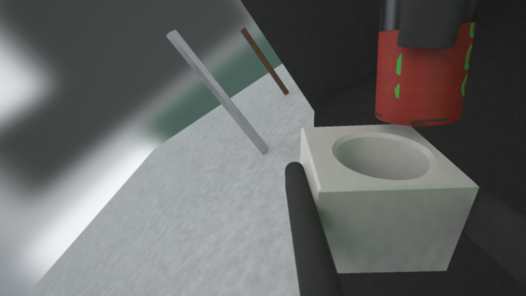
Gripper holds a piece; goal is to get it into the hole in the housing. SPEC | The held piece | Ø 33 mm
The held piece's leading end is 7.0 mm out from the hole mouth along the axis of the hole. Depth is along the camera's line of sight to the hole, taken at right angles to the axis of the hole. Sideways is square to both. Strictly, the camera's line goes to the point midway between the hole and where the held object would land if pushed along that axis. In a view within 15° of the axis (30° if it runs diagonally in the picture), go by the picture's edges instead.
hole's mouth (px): (381, 152)
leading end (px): (415, 116)
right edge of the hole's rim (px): (431, 161)
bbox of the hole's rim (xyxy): [336, 133, 430, 177]
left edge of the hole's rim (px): (337, 144)
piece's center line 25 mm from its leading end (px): (421, 56)
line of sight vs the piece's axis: 75 degrees
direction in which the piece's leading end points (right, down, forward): [0.10, 0.93, 0.35]
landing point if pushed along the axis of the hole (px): (412, 130)
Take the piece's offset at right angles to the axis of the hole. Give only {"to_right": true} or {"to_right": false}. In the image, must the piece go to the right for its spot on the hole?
{"to_right": false}
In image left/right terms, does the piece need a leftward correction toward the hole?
Yes
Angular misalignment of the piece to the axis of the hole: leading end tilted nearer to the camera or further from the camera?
nearer
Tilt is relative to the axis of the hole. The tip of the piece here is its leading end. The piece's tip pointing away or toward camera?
toward
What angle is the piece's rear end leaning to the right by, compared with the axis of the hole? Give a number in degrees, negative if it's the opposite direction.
-6
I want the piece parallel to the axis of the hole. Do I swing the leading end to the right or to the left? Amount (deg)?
left, 6 degrees
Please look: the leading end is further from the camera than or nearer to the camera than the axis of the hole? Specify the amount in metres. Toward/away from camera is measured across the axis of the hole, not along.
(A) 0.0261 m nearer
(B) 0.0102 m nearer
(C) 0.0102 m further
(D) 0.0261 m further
D
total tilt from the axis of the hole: 8 degrees
